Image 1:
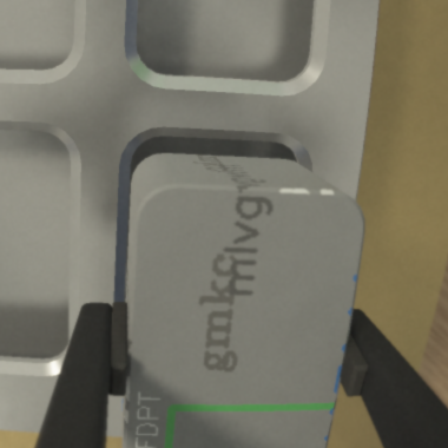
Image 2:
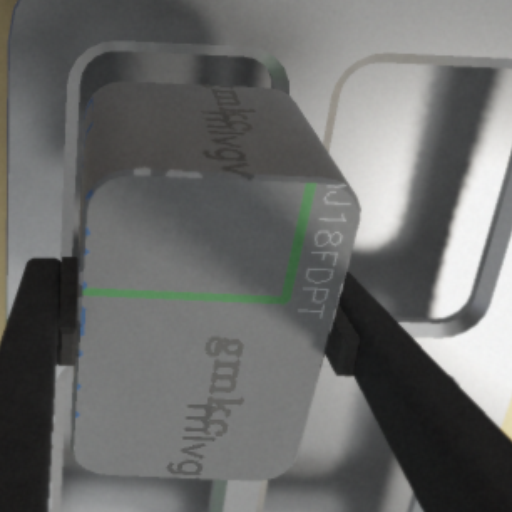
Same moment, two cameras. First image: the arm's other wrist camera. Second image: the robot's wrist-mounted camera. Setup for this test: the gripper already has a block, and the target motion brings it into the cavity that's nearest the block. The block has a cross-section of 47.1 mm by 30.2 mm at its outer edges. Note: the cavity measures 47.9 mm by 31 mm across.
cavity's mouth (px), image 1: [209, 266]
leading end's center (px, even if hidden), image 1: [214, 292]
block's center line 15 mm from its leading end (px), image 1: [228, 327]
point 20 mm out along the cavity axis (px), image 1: [223, 318]
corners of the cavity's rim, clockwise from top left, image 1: [131, 136], [305, 145], [272, 374], [120, 371]
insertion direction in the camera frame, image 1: [0.00, -0.31, 0.95]
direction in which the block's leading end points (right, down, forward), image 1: [-0.01, -0.22, 0.98]
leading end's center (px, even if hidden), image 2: [177, 227]
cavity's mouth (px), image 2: [167, 197]
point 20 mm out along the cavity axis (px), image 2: [184, 259]
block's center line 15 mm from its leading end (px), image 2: [190, 289]
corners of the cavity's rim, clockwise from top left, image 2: [81, 51], [281, 60], [242, 321], [69, 314]
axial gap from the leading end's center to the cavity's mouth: 11 mm
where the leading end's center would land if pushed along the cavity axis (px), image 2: [169, 197]
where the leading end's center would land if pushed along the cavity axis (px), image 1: [207, 266]

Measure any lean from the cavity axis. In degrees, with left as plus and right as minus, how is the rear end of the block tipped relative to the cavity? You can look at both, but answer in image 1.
-2°

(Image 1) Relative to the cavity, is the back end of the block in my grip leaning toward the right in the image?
Yes

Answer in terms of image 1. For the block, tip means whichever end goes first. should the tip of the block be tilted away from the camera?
no

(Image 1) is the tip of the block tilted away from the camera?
yes

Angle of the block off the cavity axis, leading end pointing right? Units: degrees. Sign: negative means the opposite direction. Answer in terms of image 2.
2

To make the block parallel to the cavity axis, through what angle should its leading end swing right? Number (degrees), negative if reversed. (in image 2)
-2
